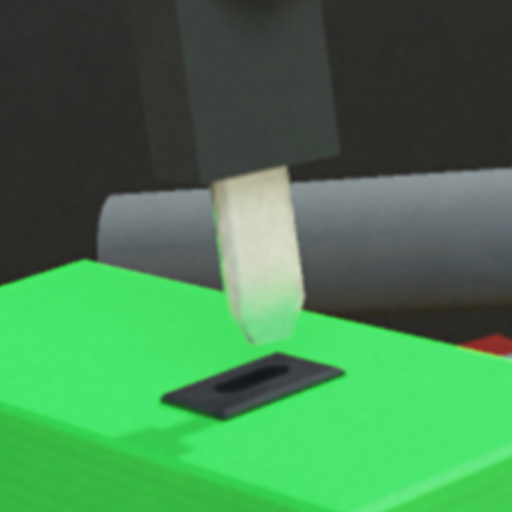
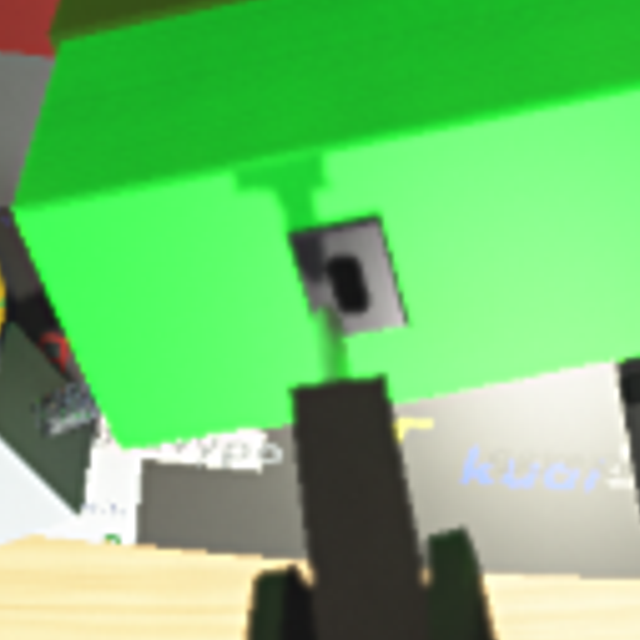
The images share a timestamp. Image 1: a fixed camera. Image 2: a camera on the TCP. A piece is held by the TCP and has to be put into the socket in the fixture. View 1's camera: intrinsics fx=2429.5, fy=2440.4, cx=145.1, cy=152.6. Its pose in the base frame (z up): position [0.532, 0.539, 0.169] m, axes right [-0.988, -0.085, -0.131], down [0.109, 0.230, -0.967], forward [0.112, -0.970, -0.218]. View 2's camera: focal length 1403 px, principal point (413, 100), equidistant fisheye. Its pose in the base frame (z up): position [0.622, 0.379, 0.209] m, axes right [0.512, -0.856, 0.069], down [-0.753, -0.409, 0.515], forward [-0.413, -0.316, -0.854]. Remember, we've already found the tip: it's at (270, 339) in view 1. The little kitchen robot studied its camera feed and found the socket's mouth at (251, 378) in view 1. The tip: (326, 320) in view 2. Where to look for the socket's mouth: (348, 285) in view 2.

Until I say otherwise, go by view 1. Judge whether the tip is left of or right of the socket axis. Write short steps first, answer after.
Tip at (270, 339), socket at (251, 378)
Gap along the axis ≈ 3.8 mm
Pushed straight in, it lands at (275, 381)
Its miss has a component of 23.5 px right
Scale that way ≈ 11.33 px/mm
Offset = 23.5 / 11.33 = 2.1 mm
=> Right
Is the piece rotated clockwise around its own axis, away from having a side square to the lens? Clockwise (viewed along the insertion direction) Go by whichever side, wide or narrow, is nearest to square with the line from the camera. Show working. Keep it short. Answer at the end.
Across its tip, its midline runs from (250, 345) to (290, 334)
Square to the camera, that would run from (247, 342) to (294, 336)
So it's rolled about 30° counterclockwise
=> No
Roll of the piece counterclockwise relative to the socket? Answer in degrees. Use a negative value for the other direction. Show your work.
Across its tip, its midline runs from (250, 345) to (290, 334)
Matched to the socket, that would run from (252, 345) to (288, 334)
So it's rolled about 8° clockwise
=> -8
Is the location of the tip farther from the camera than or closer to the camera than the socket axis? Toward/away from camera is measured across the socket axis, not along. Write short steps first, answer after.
View 1: tip at (270, 339), socket at (251, 378)
View 2: tip at (326, 320), socket at (348, 285)
Let g be the gap along the axis, d the offset away from view 1's camera, and s the offset to the right in view 1
s ≈ 2.1 mm
In view 1 it looks 3.2 mm out along the axis: 0.95 g + 0.31 d = 3.2
In view 2 it looks -2.3 mm across the axis (right is positive): 0.89 d - 0.46 s = -2.3
Solving: g = 3.9 mm, d = -1.5 mm
=> Closer
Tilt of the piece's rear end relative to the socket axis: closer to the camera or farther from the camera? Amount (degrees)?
Farther, 5°
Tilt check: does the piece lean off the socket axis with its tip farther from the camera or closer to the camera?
Closer
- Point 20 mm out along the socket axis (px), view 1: (223, 159)
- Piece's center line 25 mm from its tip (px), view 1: (232, 57)
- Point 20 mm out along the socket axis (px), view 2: (356, 428)
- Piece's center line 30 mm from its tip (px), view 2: (363, 563)
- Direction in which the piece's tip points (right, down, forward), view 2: [-0.14, -0.53, 0.83]
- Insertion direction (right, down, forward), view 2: [-0.07, -0.52, 0.85]
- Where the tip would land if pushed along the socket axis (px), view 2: (325, 295)
